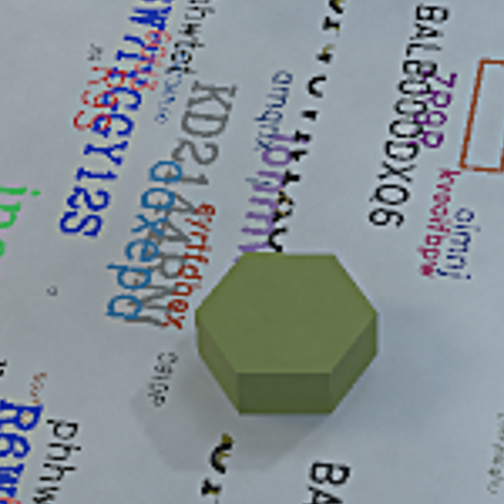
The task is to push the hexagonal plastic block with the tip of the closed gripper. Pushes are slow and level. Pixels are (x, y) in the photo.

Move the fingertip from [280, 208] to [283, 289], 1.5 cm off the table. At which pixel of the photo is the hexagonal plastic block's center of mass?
[286, 332]

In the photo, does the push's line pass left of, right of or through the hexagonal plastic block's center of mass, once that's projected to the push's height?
Through it

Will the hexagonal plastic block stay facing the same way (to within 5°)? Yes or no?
Yes
